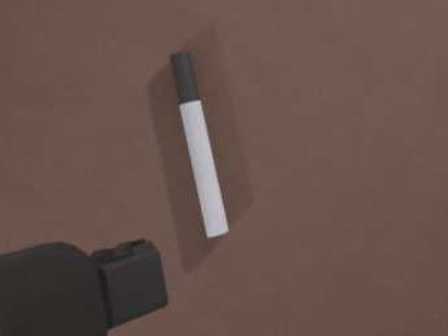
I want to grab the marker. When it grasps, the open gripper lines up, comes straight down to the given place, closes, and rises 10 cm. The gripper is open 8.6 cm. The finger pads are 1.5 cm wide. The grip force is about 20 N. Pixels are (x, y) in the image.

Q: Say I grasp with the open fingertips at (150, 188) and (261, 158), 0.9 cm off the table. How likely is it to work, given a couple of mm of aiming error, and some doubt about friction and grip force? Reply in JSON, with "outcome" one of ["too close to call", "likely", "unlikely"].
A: {"outcome": "too close to call"}
